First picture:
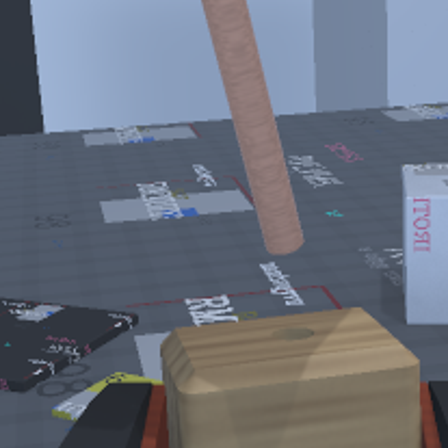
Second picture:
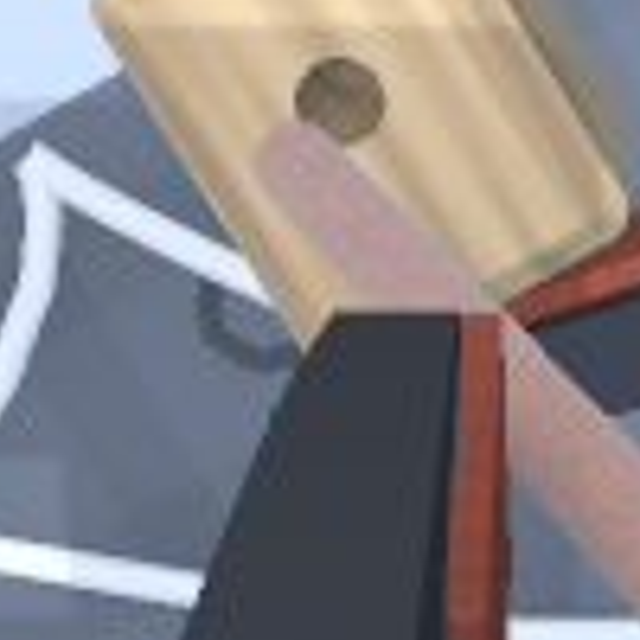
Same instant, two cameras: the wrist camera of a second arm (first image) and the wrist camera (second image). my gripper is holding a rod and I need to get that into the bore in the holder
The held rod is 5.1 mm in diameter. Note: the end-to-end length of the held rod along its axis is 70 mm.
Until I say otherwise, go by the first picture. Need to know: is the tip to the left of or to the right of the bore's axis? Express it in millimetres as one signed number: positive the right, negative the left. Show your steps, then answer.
Tip at (284, 243), bore at (292, 333)
Gap along the axis ≈ 11.8 mm
Pushed straight in, it lands at (289, 329)
Its miss has a component of 3.1 px to the left
Scale that way ≈ 7.45 px/mm
Offset = 3.1 / 7.45 = 0.4 mm
=> -0.4

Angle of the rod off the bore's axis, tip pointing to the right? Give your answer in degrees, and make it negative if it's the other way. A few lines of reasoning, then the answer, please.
Tip at (284, 243)
30 mm back along its center line: (231, 30)
If it were straight, that would be at (272, 9)
The difference has a component of 40.6 px to the left
At about 8.24 px/mm, that's 40.6 / 8.24 = 4.9 mm
Its back end leans asin(4.9 / 30) = 9° that way, so its tip points to the right
=> 9

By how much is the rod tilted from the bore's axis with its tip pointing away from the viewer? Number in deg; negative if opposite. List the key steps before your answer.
If it were straight, the rod would be seen about 77° from end-on
It's seen about 60° from end-on
Its back end leans 77 - 60 = 17° toward the viewer, so its tip points away from the viewer
=> 17

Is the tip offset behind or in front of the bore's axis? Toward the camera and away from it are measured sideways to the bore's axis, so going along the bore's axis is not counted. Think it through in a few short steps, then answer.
The first picture: tip at (284, 243), bore at (292, 333)
The second picture: tip at (295, 162), bore at (340, 102)
Let g be the gap along the axis, d the offset away from the first picture's camera, and s the offset to the right in the first picture
s ≈ -0.4 mm
In the first picture it looks 11.9 mm out along the axis: 0.95 g + 0.3 d = 11.9
In the second picture it looks -1.3 mm across the axis (right is positive): -0.79 d - 0.62 s = -1.3
Solving: g = 11.9 mm, d = 2.0 mm
=> Behind
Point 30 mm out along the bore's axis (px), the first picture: (280, 107)
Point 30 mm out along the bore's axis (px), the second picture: (297, 222)
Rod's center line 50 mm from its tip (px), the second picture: (575, 462)
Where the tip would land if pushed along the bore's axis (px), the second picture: (312, 118)

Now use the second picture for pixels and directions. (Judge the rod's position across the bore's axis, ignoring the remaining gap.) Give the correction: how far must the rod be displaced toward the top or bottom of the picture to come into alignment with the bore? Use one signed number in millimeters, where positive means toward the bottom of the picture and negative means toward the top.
-1.0 mm

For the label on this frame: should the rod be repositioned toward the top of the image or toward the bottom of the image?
Top

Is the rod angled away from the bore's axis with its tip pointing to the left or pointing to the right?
Left

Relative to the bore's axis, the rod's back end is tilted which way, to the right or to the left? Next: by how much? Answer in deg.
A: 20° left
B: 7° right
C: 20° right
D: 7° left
C

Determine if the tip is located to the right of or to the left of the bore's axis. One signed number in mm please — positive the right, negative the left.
-1.8

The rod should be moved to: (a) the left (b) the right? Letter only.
b
